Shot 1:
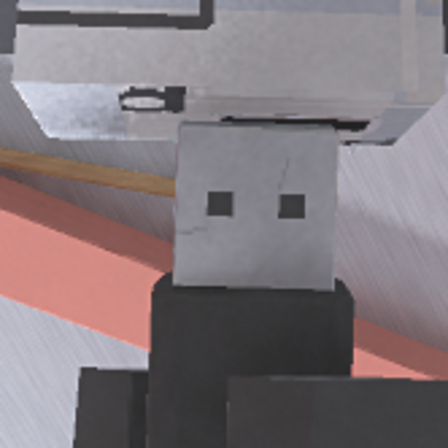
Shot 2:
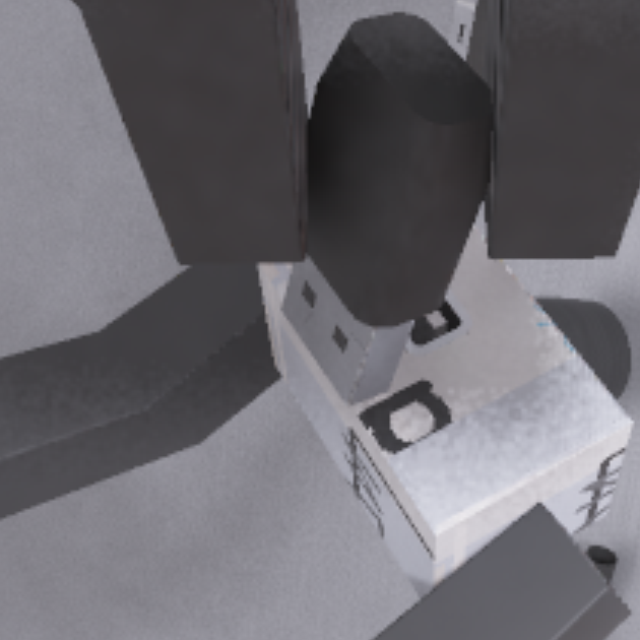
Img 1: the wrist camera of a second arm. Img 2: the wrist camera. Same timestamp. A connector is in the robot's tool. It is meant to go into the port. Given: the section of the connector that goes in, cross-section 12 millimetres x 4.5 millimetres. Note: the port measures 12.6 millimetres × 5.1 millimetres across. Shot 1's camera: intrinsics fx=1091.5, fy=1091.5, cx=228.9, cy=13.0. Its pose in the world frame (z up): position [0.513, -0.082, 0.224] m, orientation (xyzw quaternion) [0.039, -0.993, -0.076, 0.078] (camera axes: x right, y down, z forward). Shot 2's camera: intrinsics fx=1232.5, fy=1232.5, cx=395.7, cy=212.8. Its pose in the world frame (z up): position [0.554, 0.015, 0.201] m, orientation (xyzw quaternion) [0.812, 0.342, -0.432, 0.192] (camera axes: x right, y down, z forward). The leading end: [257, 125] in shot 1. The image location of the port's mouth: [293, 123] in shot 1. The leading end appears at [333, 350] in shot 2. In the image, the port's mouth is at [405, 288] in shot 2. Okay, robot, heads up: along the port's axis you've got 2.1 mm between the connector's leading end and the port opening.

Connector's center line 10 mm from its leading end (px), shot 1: [253, 257]
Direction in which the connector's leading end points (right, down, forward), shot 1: [0.03, -1.00, 0.02]
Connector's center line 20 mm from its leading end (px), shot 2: [383, 190]
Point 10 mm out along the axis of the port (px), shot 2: [405, 224]
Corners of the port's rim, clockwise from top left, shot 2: [349, 253], [395, 231], [464, 324], [417, 348]
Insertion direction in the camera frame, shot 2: [0.01, 0.62, 0.79]
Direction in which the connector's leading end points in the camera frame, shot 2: [-0.23, 0.70, 0.67]
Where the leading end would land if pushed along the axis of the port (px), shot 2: [334, 363]
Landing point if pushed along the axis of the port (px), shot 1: [257, 97]

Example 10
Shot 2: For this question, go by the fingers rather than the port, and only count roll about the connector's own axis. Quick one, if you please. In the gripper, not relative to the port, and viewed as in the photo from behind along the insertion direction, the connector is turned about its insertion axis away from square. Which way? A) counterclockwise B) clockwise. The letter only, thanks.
A

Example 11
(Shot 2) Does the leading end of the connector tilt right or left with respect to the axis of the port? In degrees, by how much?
14.4 deg left

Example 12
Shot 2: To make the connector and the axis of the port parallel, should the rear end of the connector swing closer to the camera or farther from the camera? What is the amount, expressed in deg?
7.4 deg closer

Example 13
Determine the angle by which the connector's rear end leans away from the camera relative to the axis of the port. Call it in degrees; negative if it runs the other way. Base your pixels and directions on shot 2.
7.4

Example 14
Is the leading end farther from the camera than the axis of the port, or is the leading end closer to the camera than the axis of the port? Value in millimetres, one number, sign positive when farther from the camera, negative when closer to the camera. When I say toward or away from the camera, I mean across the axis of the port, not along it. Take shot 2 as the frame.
-8

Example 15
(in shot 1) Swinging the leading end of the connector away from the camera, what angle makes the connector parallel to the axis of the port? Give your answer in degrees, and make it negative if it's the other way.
16.1

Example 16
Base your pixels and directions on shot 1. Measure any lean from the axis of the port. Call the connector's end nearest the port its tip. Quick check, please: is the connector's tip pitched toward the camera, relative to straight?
Yes
